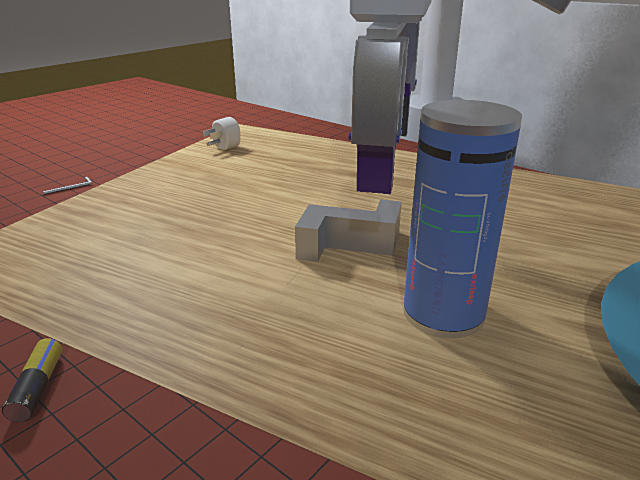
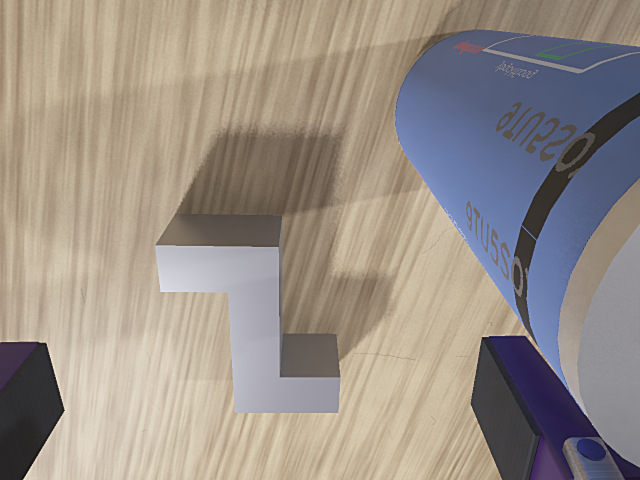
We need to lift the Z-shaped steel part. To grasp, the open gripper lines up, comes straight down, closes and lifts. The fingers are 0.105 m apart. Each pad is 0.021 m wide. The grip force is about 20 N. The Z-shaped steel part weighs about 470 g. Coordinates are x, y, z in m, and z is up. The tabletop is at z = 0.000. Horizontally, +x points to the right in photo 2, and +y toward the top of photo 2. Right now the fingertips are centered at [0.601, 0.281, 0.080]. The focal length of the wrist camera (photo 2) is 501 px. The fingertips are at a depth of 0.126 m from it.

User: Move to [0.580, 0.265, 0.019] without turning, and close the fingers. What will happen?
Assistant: It's held firmly, and lifts cleanly.

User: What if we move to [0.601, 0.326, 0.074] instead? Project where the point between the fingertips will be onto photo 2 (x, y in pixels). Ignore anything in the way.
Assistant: [261, 192]

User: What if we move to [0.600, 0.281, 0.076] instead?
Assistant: [266, 364]

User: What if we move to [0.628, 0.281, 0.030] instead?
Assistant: [357, 275]

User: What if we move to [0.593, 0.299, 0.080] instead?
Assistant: [229, 314]

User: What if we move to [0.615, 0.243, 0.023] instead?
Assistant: [317, 355]

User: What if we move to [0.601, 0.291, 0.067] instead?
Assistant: [269, 311]

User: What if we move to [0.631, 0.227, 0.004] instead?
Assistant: [354, 355]

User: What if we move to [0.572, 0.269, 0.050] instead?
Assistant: [184, 341]
